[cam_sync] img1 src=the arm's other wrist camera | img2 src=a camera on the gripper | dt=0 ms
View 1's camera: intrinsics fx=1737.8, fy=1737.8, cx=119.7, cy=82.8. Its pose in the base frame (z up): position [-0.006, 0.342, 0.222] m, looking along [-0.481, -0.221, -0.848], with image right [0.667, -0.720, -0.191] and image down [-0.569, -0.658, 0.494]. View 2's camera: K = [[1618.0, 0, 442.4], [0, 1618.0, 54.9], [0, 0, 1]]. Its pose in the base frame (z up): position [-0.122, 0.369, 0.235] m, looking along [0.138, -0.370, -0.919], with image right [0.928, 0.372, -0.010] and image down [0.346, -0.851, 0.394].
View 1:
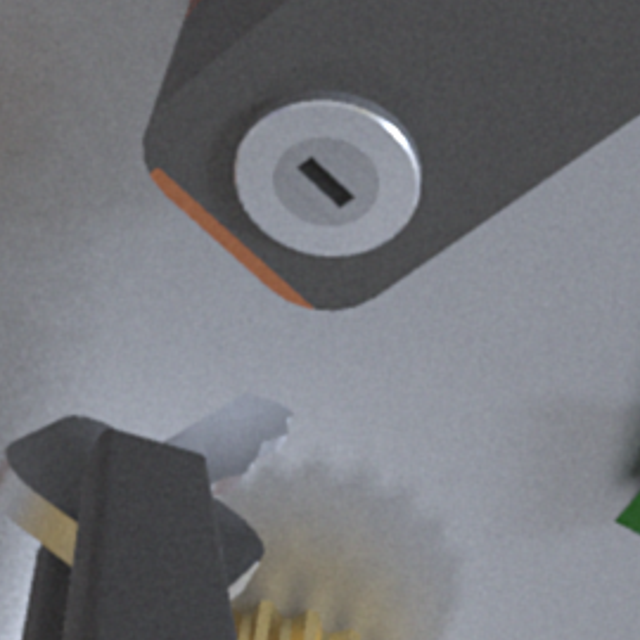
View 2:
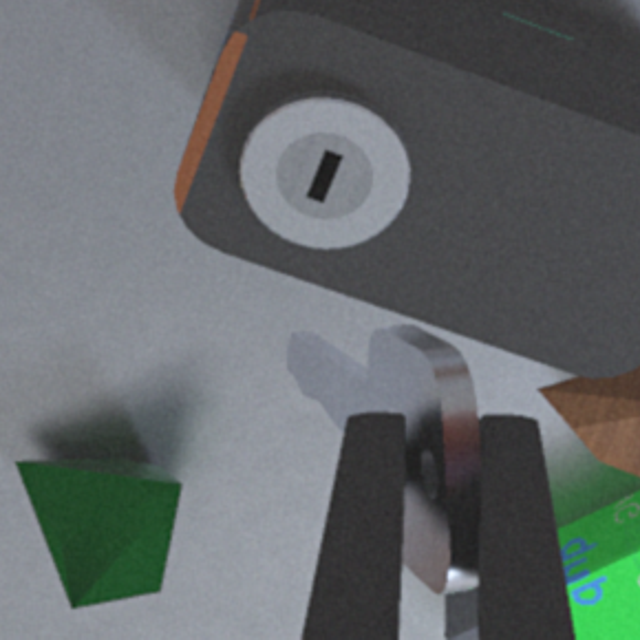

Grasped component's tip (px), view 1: (280,415)
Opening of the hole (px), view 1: (325,182)
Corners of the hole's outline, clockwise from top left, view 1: (296,167), (311,155), (355,197), (340,208)
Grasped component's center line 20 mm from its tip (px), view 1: (218,456)
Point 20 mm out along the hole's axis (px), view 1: (310,276)
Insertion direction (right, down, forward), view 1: [0.19, -0.49, 0.85]
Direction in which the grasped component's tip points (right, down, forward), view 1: [0.37, -0.01, 0.93]
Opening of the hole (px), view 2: (324,176)
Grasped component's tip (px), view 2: (295,359)
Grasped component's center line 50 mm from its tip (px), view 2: (452,475)
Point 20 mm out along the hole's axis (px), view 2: (312,250)
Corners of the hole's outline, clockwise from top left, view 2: (325,148), (343,155), (323,203), (305,197)
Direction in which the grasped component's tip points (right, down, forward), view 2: [-0.34, -0.01, 0.94]
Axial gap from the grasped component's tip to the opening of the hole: 45.4 mm
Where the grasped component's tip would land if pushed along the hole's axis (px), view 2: (327,171)
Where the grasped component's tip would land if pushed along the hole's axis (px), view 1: (321,177)
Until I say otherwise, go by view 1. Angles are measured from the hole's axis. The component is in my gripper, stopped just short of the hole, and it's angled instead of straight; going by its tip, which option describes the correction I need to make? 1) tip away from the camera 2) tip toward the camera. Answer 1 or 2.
2
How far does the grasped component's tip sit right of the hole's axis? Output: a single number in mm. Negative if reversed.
-0.7
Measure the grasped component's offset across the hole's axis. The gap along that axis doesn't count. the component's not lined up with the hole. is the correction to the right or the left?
to the right
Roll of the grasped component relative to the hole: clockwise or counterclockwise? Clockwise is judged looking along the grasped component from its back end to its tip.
Counterclockwise
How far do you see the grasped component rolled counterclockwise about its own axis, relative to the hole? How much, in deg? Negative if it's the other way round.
21
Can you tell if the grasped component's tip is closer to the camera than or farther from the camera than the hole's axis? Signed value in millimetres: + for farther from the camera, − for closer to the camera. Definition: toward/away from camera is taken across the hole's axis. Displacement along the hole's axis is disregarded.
-0.6
